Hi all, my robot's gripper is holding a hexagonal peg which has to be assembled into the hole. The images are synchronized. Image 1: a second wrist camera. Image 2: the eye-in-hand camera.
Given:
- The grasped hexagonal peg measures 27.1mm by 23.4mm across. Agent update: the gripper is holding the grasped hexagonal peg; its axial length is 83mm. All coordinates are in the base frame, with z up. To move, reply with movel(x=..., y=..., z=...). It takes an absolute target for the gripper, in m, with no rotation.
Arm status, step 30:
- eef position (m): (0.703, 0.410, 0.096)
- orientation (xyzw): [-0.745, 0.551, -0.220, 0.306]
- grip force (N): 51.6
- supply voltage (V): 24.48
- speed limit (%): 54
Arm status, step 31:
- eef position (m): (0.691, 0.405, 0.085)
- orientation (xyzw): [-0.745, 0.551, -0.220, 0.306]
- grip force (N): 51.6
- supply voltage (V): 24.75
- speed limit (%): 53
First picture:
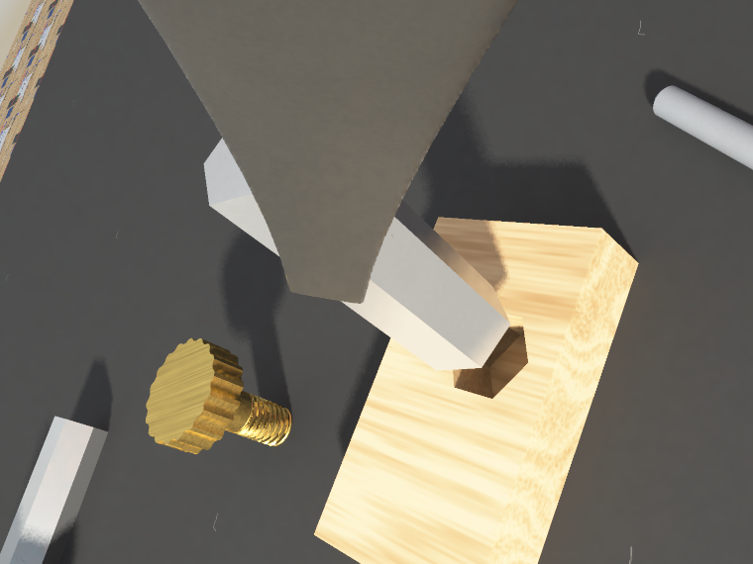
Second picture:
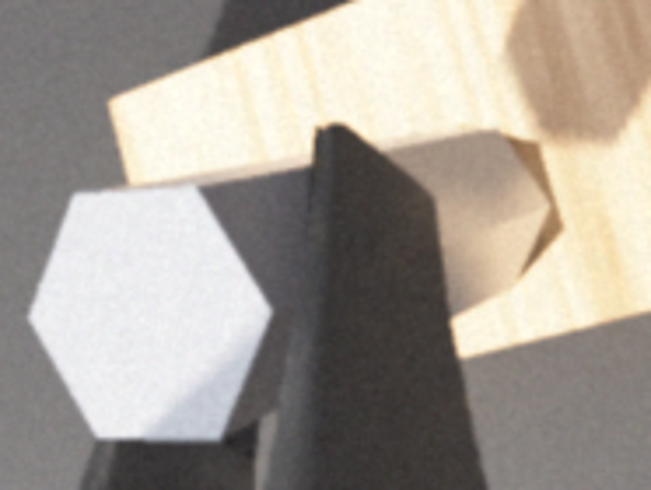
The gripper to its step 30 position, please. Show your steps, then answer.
Now at (0.691, 0.405, 0.085)
Move by (0.012, 0.005, 0.011)
x: 0.691 + 0.012 = 0.703
y: 0.405 + 0.005 = 0.410
z: 0.085 + 0.011 = 0.096
Answer: movel(x=0.703, y=0.410, z=0.096)
